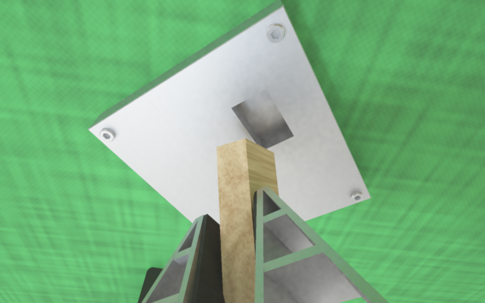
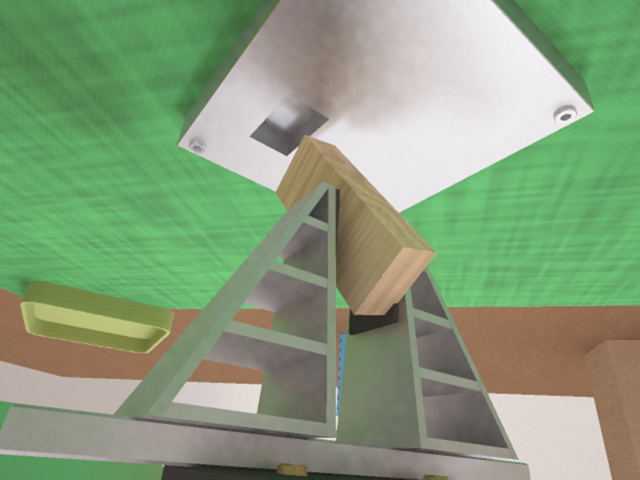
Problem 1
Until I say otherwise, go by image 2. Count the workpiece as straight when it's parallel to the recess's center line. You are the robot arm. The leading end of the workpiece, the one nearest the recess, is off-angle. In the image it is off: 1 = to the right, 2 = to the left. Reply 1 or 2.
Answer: 2
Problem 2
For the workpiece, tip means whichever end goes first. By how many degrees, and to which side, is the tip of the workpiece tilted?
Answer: 26.6° to the left
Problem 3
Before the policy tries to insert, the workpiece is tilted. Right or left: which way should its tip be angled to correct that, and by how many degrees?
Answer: Right, 26.6 degrees
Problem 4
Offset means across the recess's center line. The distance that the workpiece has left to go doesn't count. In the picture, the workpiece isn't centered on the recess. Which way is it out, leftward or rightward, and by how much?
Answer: Rightward, 7 mm
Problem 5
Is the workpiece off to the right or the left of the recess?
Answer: It's off to the right.
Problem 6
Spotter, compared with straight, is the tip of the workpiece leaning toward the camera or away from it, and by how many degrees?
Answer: Away from the camera, 22.5°
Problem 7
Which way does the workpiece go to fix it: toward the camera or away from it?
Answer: Toward the camera, 4 mm.
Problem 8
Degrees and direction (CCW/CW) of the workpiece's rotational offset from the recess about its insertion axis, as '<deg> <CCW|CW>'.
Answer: 2.9 CCW
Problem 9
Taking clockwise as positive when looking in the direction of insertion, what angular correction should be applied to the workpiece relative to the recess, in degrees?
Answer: 2.9°
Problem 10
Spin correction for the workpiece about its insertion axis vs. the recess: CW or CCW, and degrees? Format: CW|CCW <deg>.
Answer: CW 2.9
